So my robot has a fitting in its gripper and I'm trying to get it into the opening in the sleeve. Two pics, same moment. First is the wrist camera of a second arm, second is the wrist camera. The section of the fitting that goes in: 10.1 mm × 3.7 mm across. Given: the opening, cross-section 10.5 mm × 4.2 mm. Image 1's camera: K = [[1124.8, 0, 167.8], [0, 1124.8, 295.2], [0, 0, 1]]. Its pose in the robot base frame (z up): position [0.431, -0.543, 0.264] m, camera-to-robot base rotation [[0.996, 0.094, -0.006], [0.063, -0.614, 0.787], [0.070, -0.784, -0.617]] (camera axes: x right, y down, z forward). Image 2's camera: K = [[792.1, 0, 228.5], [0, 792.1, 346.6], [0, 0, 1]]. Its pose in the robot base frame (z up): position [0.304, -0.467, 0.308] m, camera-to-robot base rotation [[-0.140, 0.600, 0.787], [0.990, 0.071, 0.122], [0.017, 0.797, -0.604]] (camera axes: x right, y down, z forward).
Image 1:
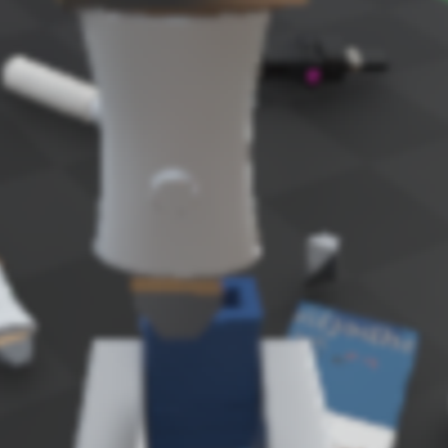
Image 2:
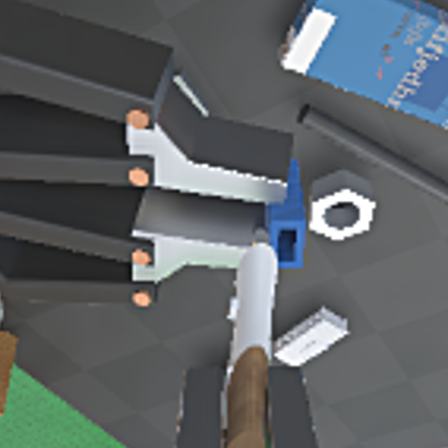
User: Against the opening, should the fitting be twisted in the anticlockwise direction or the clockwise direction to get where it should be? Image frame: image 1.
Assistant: anticlockwise
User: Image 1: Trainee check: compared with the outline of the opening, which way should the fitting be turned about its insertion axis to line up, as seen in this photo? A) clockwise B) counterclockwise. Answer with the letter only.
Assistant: B
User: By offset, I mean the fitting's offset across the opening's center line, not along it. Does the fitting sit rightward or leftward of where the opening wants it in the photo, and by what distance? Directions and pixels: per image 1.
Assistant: Leftward, 3 mm
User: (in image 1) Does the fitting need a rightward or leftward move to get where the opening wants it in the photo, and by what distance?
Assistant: Rightward, 3 mm
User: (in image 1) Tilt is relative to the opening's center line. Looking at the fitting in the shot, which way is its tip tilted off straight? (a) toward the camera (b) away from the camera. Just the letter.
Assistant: b
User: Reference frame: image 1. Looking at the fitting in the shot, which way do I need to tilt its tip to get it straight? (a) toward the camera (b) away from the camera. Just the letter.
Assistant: a
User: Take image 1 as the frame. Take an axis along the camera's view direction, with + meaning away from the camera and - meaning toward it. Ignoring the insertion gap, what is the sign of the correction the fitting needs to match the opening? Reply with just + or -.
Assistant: +
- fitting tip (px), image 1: [179, 333]
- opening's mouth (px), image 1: [200, 299]
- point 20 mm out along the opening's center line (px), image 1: [202, 163]
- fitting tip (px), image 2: [259, 235]
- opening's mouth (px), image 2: [286, 245]
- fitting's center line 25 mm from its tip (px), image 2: [253, 311]
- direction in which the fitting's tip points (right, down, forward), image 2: [0.08, -0.73, 0.68]
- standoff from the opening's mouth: 0 mm
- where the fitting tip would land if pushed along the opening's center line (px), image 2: [259, 235]
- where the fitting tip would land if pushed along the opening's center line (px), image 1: [179, 334]
